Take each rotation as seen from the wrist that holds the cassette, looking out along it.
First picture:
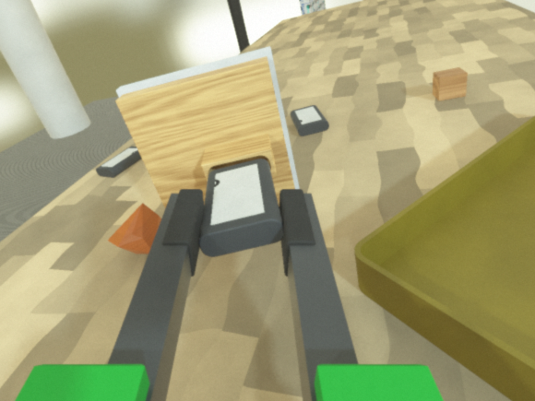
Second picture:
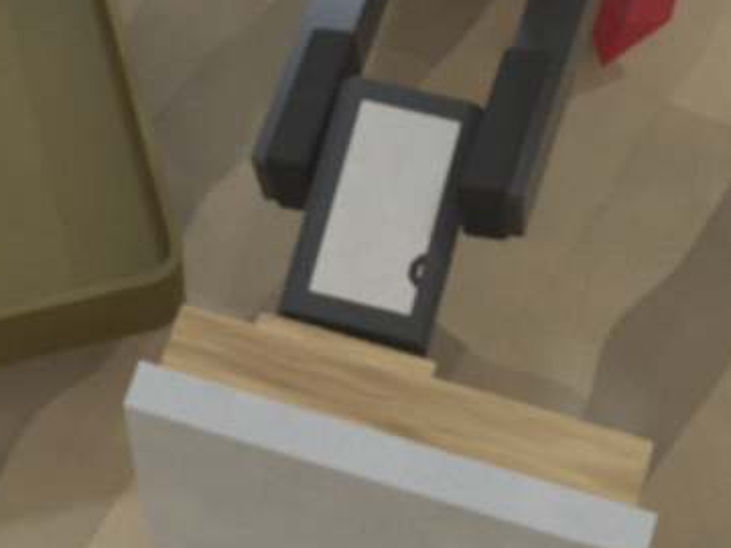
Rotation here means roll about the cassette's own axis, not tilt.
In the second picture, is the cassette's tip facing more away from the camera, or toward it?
toward
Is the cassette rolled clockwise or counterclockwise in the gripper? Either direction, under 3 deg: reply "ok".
counterclockwise
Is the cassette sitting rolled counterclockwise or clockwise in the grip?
counterclockwise
